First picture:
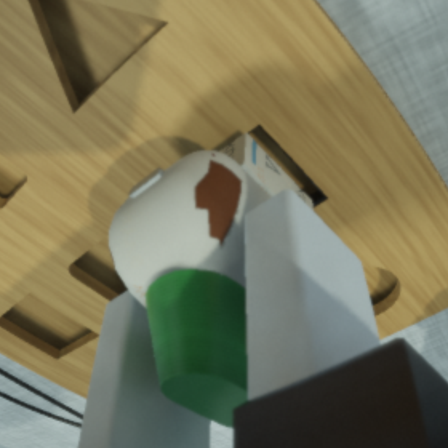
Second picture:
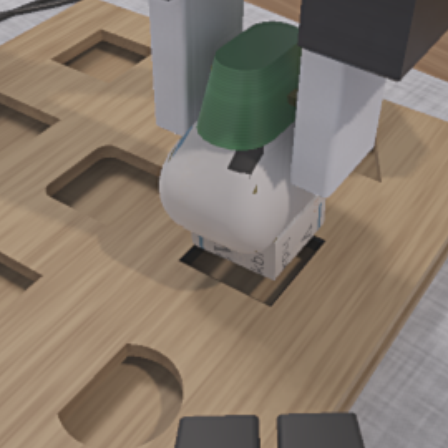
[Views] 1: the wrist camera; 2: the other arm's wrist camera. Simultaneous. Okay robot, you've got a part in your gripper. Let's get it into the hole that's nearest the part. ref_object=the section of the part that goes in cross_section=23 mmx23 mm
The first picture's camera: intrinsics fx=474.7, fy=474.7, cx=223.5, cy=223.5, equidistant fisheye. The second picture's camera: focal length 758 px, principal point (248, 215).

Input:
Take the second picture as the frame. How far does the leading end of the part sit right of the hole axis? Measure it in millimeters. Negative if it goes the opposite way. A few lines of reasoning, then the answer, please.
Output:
Tip at (258, 235), hole at (253, 250)
Gap along the axis ≈ 1.9 mm
Pushed straight in, it lands at (258, 241)
Its miss has a component of 4.9 px right
Scale that way ≈ 4.13 px/mm
Offset = 4.9 / 4.13 = 1.2 mm
=> 1.2
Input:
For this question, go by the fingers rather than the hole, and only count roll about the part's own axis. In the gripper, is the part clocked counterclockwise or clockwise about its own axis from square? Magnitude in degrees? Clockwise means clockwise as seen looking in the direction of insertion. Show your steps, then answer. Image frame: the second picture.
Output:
Across its tip, its midline runs from (221, 220) to (298, 252)
Square in the fingers, that would run from (221, 220) to (298, 252)
So it's rolled about 0°
=> 0°
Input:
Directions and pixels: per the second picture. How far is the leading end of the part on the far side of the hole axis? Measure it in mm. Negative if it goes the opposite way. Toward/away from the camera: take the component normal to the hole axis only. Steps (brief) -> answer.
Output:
The second picture: tip at (258, 235), hole at (253, 250)
The first picture: tip at (239, 190), hole at (251, 193)
Let g be the gap along the axis, d the offset away from the second picture's camera, and s the offset to the right in the second picture
s ≈ 1.2 mm
In the second picture it looks 3.5 mm out along the axis: 0.71 g + 0.7 d = 3.5
In the first picture it looks -2.5 mm across the axis (right is positive): -0.94 d + 0.35 s = -2.5
Solving: g = 1.9 mm, d = 3.1 mm
=> 3.1
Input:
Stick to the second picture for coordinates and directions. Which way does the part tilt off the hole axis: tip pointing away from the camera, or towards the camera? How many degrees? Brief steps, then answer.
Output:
If it were straight, the part would be seen about 46° from end-on
It's seen about 48° from end-on
Its tail end leans 48 - 46 = 2° away from the camera, so its tip points towards the camera
=> 2° towards
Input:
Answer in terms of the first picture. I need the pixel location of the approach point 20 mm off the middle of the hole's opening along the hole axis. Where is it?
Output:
(252, 256)
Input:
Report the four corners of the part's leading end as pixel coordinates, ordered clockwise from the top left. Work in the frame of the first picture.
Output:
(171, 185), (245, 132), (308, 197), (234, 239)
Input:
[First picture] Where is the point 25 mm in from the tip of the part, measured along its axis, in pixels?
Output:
(234, 276)
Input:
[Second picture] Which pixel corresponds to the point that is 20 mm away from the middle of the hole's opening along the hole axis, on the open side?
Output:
(255, 186)
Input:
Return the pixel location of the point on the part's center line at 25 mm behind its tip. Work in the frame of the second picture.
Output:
(259, 151)
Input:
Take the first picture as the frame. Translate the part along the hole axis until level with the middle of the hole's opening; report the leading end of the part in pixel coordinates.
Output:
(240, 185)
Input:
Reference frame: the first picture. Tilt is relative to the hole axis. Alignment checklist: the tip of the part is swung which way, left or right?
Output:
right
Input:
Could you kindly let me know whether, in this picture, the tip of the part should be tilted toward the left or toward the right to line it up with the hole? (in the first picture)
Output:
The tip should be tilted toward the left.
